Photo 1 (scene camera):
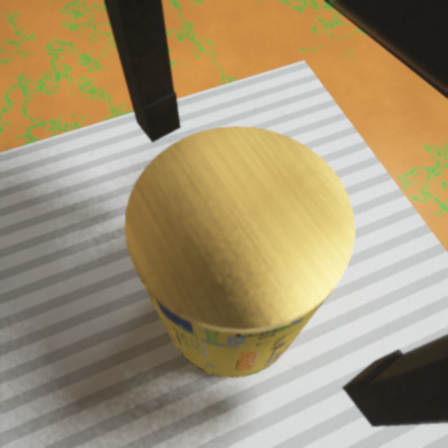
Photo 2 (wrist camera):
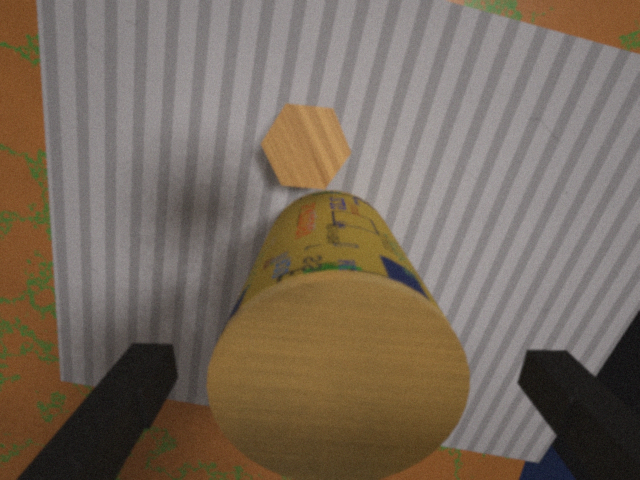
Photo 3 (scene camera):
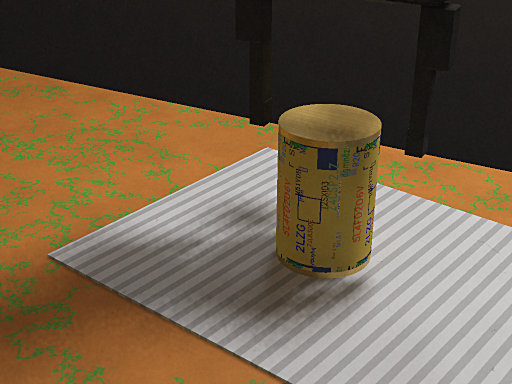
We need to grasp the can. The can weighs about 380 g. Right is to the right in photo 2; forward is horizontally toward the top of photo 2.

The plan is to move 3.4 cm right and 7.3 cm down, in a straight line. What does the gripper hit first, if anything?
The can

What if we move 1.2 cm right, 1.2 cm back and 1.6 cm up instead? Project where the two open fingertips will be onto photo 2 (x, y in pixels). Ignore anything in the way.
(202, 433) and (588, 439)

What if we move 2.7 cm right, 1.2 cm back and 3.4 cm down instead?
(277, 328) and (532, 332)
